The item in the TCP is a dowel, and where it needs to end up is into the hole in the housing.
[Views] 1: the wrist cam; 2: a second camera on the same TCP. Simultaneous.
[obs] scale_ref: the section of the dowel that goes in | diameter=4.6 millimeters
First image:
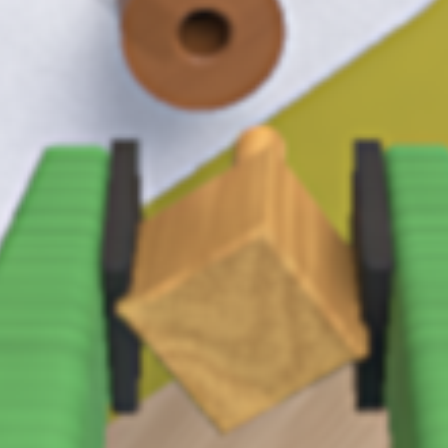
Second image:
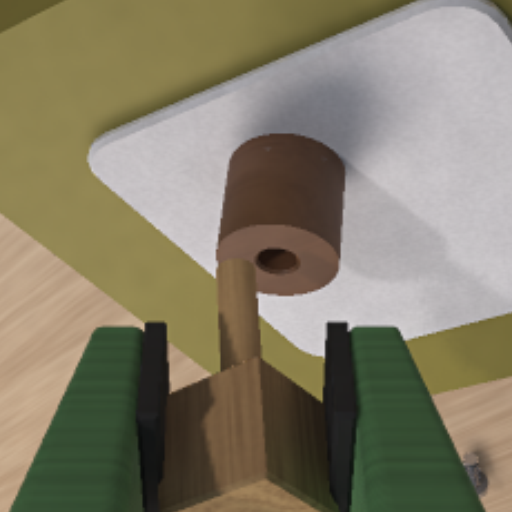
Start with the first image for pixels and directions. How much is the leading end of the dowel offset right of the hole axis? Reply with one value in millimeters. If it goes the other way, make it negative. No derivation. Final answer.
+2.4

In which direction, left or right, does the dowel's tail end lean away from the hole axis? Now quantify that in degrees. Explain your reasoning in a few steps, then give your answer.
Leading end at (259, 148)
30 mm back along its center line: (242, 329)
If it were straight, that would be at (305, 315)
The difference has a component of 64.5 px left
At about 13.7 px/mm, that's 64.5 / 13.7 = 4.7 mm
Its tail end leans asin(4.7 / 30) = 9° that way, so its leading end points right
So: 9° left

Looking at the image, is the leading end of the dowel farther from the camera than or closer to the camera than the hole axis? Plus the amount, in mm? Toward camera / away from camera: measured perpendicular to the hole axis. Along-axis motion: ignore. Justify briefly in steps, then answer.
The first image: leading end at (259, 148), hole at (203, 34)
The second image: leading end at (235, 270), hole at (277, 261)
Let g be the gap along the axis, d the offset away from the first image's camera, and s the offset to the right in the first image
s ≈ 2.4 mm
In the first image it looks 11.2 mm out along the axis: 0.35 g + 0.94 d - 0.02 s = 11.2
In the second image it looks 1.5 mm out along the axis: 0.82 g - 0.55 d + 0.15 s = 1.5
Solving: g = 7.5 mm, d = 9.2 mm
So: 9.2 mm farther
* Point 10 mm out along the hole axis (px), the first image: (212, 74)
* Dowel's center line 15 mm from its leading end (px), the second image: (242, 381)
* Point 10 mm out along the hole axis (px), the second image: (270, 329)
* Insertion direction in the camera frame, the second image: [0.10, -0.80, 0.59]
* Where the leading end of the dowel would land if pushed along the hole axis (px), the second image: (242, 218)
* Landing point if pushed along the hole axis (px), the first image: (250, 116)
